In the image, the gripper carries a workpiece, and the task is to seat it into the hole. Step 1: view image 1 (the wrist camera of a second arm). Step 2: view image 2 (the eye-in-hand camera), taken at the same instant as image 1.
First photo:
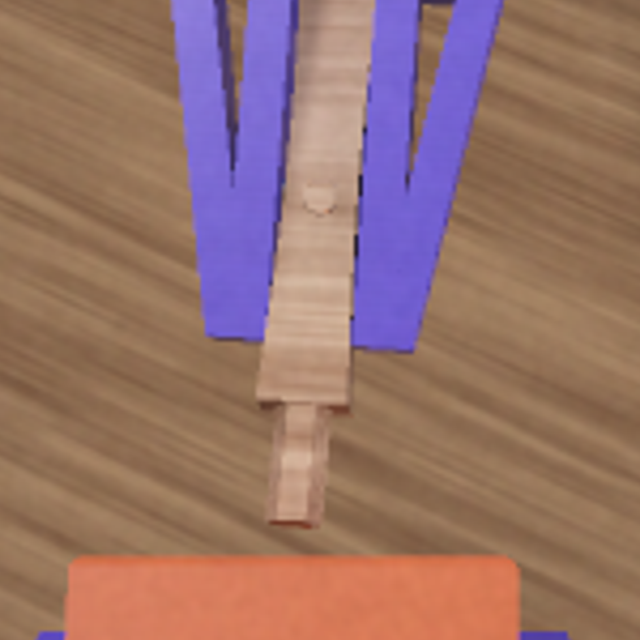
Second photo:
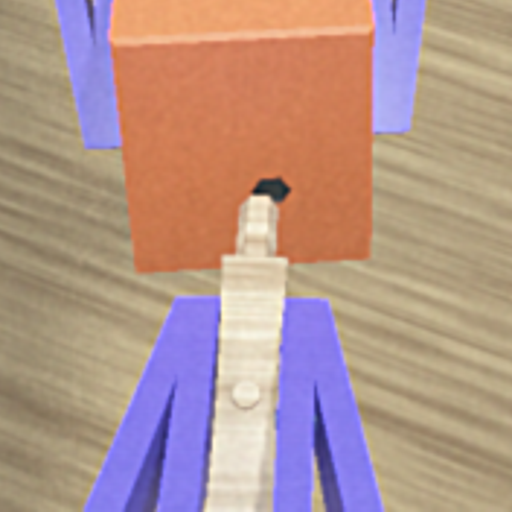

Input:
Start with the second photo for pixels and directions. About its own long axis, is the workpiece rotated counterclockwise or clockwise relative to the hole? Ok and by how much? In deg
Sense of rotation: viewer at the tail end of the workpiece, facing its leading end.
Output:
3° clockwise
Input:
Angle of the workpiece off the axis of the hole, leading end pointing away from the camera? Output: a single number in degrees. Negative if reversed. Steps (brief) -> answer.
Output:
If it were straight, the workpiece would be seen about 47° from end-on
It's seen about 51° from end-on
Its tail end leans 51 - 47 = 4° farther from the camera, so its leading end points closer to the camera
Answer: -4
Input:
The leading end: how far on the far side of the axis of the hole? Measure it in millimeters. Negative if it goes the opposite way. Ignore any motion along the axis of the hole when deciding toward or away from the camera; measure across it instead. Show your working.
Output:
The second photo: leading end at (258, 206), hole at (271, 191)
The first photo: leading end at (293, 524), hole at (274, 575)
Let g be the gap along the axis, d the offset away from the second photo's camera, and s the offset to the right in the second photo
s ≈ -1.2 mm
In the second photo it looks 1.3 mm out along the axis: 0.72 g + 0.69 d = 1.3
In the first photo it looks 3.0 mm out along the axis: 1.0 g - 0.05 d = 3.0
Solving: g = 2.9 mm, d = -1.2 mm
Answer: -1.2
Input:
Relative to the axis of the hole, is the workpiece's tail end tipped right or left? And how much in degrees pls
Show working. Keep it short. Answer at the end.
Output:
Leading end at (258, 206)
20 mm back along its center line: (246, 405)
If it were straight, that would be at (264, 395)
The difference has a component of 18.8 px left
At about 12.39 px/mm, that's 18.8 / 12.39 = 1.5 mm
Its tail end leans asin(1.5 / 20) = 4° that way, so its leading end points right
Answer: 4° left
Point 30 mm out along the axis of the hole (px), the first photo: (282, 103)
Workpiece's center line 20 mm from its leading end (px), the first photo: (322, 209)
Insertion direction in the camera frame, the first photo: [0.00, 0.94, -0.34]
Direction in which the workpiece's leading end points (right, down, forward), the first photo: [-0.08, 0.91, -0.40]
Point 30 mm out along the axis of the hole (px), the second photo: (282, 484)
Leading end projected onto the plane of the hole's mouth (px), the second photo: (258, 183)
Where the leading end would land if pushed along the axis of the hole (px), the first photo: (292, 574)
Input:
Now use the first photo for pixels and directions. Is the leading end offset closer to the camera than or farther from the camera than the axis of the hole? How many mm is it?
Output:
1.2 mm closer
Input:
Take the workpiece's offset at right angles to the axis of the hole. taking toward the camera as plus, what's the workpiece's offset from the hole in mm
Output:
+1.2 mm
